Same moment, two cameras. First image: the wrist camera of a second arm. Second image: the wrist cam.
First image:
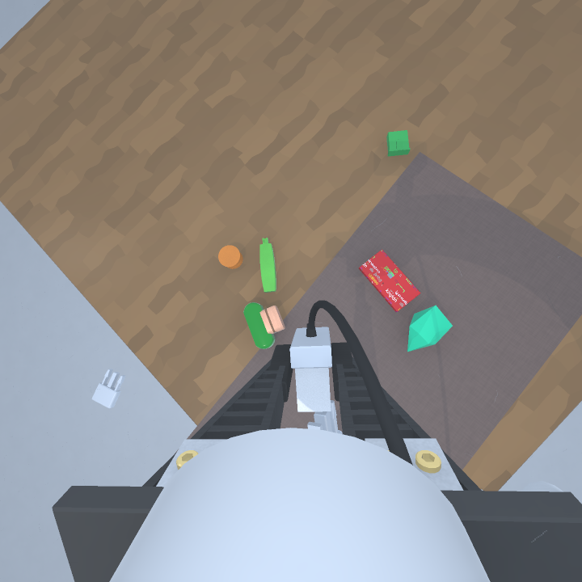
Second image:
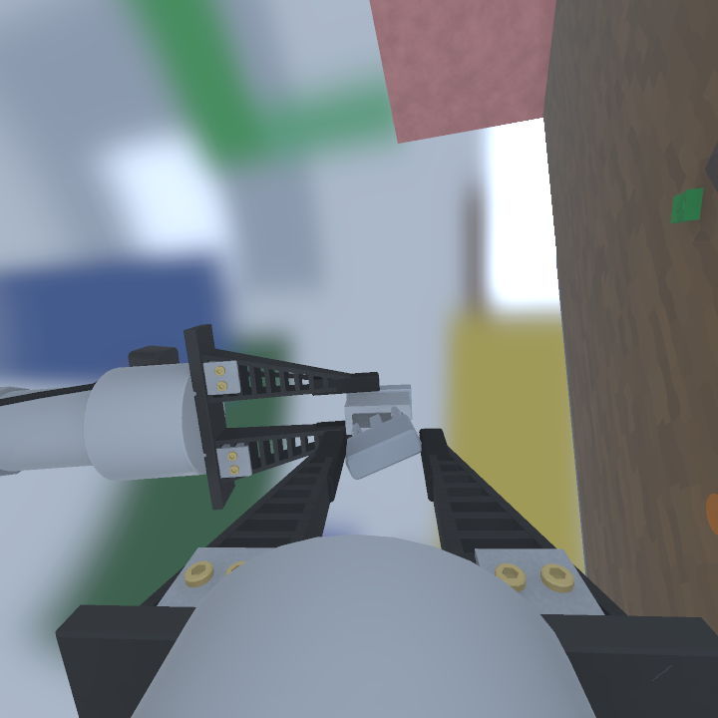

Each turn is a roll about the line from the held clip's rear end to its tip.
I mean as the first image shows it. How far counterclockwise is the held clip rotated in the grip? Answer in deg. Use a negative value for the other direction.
-21.1

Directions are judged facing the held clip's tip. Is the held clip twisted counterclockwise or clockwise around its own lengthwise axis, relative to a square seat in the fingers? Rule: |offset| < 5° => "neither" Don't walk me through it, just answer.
Clockwise
